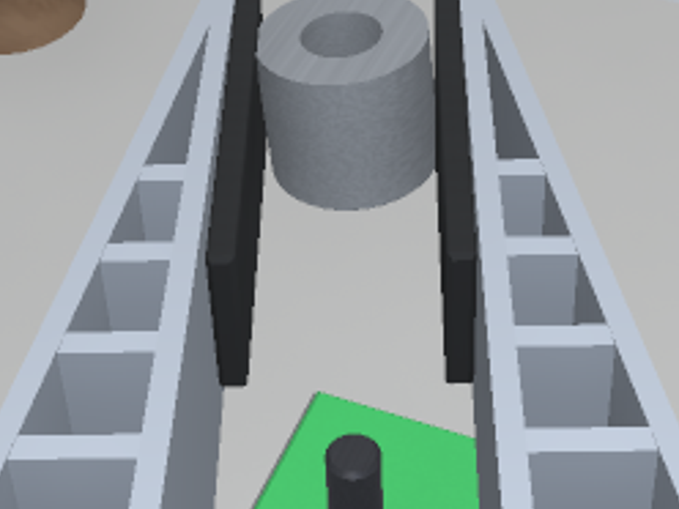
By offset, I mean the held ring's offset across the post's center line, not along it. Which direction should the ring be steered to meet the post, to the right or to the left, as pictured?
It should be steered to the left.
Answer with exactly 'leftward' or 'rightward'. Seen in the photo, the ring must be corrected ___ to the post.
leftward
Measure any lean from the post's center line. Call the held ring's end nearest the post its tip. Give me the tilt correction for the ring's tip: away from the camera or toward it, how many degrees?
Away from the camera, 4°
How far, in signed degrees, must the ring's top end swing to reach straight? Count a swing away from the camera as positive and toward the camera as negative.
-4°
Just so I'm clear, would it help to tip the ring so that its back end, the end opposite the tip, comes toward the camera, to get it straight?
Yes
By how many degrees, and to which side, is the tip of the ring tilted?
4° to the right
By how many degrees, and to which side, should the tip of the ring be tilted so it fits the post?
4° to the left
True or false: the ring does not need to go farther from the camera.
True
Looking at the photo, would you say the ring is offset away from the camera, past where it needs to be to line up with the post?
Yes
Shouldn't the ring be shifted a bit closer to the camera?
Yes
